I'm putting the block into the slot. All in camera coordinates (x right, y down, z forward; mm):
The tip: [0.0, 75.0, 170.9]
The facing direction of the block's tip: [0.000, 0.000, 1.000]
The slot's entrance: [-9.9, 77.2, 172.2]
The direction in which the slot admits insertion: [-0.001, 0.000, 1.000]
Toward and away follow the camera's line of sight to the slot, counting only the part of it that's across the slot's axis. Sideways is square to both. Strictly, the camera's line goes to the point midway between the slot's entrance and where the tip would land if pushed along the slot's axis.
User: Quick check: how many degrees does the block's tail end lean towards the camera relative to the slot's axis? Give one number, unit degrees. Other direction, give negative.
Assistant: 0

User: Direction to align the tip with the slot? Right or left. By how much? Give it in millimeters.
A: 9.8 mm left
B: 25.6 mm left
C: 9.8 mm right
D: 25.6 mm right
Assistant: A

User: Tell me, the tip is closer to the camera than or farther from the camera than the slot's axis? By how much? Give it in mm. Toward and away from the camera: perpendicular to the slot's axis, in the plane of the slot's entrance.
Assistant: closer, 2.9 mm
